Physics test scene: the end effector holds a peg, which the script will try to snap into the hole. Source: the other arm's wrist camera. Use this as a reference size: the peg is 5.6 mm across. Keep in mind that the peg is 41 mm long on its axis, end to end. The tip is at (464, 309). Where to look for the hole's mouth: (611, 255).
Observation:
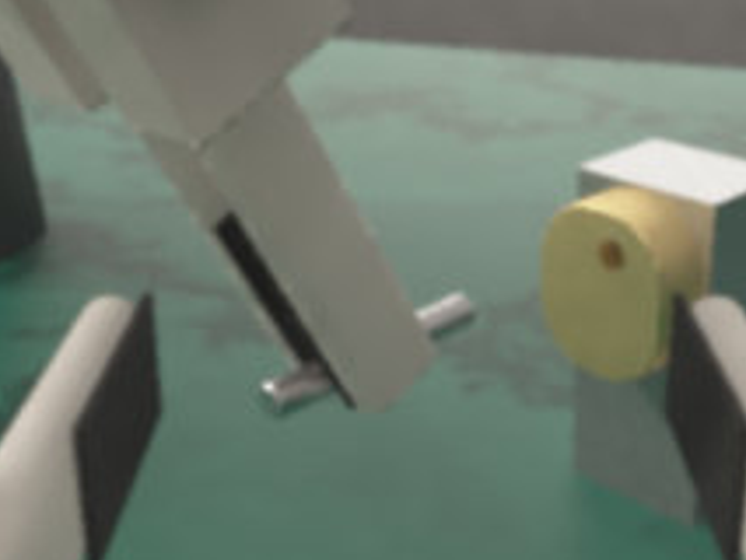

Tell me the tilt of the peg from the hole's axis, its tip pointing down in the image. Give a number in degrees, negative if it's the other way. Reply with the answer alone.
-2
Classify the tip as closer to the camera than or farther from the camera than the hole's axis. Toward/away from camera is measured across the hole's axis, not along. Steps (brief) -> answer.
Tip at (464, 309), hole at (611, 255)
Gap along the axis ≈ 29.1 mm
Pushed straight in, it lands at (582, 260)
Its miss has a component of 28.0 px farther from the camera
Scale that way ≈ 4.11 px/mm
Offset = 28.0 / 4.11 = 6.8 mm
Answer: Farther
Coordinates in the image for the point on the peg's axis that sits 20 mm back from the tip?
(375, 352)
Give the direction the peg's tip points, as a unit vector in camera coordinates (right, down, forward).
[0.71, -0.35, 0.61]
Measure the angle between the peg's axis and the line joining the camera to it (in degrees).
50
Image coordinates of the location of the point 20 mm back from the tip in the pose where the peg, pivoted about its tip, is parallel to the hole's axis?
(372, 348)
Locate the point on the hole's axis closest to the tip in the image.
(492, 306)
